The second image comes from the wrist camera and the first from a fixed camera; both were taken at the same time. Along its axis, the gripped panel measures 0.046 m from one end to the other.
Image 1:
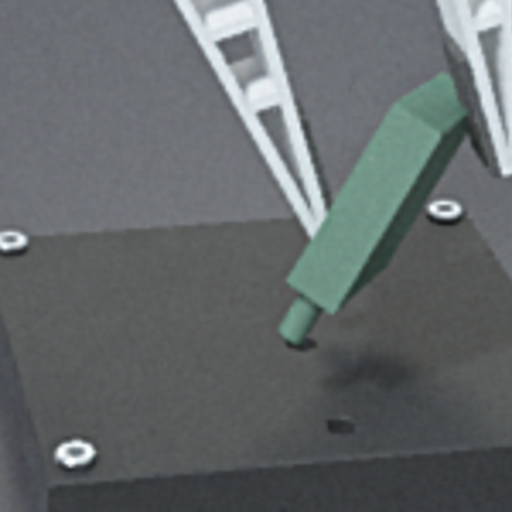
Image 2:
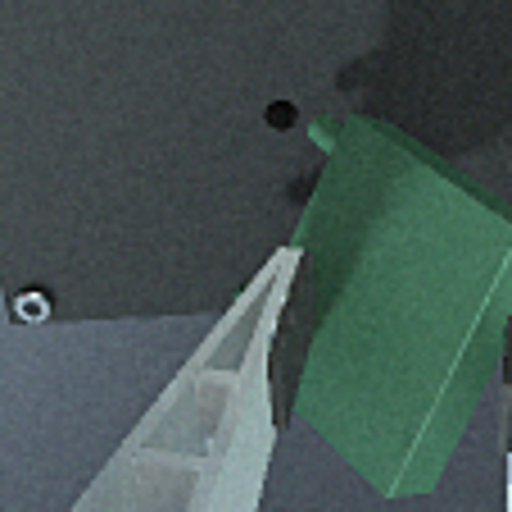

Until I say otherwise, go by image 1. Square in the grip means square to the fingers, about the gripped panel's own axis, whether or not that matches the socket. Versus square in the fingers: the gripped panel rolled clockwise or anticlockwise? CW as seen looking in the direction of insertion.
clockwise
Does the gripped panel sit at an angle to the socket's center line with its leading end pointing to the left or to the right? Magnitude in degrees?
left, 29°
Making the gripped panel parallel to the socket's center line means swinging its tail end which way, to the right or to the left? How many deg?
left, 29°
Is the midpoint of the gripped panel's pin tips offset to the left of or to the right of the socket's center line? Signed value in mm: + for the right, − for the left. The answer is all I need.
-2.2
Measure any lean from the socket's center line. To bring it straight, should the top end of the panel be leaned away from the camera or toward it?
Lean it 7 degrees toward the camera.
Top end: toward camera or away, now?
away
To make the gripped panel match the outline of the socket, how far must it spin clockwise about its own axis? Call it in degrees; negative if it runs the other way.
-31
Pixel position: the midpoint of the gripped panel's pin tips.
(309, 320)
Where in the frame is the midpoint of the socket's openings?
(320, 383)
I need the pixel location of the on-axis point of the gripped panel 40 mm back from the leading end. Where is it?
(425, 130)
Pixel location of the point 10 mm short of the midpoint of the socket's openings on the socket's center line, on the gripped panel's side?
(321, 330)
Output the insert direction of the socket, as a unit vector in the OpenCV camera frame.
[-0.01, 0.98, 0.20]
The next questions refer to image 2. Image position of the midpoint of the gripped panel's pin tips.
(280, 210)
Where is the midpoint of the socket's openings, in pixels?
(284, 193)
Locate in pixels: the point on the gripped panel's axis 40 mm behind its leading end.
(444, 348)
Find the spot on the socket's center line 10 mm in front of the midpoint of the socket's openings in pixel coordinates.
(289, 228)
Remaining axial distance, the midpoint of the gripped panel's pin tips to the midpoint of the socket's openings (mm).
10.2 mm
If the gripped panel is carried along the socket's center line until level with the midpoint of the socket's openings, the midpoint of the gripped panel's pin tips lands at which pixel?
(276, 175)
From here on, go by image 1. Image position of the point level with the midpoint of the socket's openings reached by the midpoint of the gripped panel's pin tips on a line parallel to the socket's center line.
(308, 373)
